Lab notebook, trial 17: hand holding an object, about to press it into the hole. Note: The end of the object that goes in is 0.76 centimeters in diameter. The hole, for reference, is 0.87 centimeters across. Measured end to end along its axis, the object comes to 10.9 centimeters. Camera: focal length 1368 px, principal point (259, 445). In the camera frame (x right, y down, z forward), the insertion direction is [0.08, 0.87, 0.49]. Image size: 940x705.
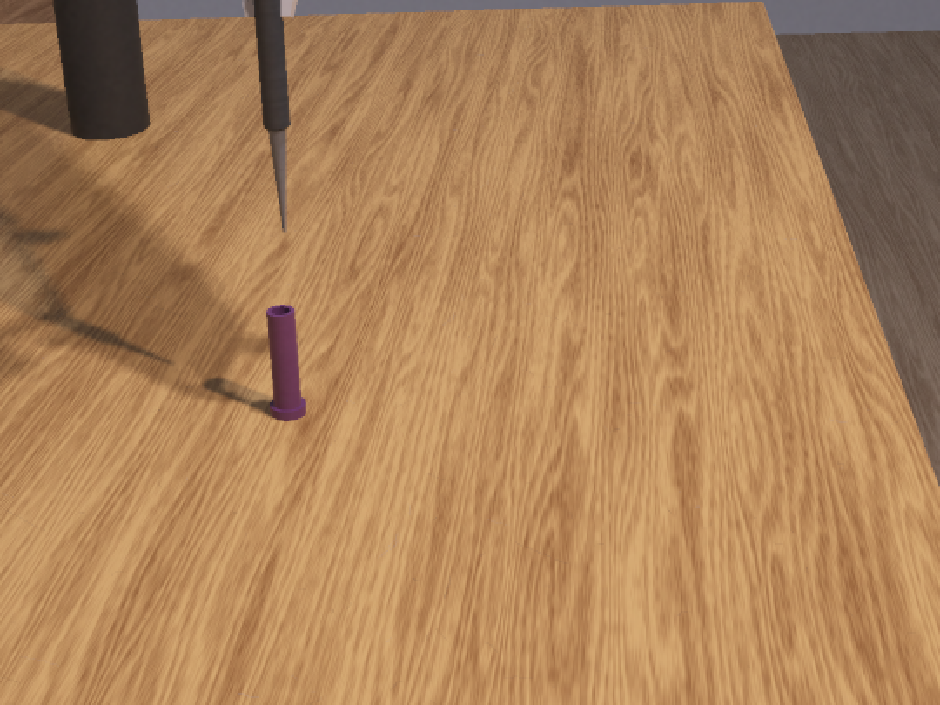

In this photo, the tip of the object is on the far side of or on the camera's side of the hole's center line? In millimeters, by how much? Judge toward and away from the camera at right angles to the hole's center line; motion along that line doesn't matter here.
camera's side, 1.2 mm
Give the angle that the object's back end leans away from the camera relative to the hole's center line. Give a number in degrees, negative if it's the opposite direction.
0
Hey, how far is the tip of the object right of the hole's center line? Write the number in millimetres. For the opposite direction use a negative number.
+4.4
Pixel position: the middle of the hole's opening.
(280, 310)
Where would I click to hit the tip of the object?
(284, 231)
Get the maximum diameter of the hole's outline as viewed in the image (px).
20 px
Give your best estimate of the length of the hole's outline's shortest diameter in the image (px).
8 px
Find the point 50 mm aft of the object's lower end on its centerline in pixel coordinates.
(276, 115)
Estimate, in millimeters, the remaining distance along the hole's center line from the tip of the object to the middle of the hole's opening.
36.7 mm
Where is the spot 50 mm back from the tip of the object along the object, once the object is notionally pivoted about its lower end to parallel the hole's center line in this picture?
(276, 115)
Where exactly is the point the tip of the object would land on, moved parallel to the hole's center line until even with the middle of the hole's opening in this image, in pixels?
(290, 311)
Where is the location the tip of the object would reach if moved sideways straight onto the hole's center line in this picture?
(274, 231)
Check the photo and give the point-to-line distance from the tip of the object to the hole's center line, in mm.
4.6 mm
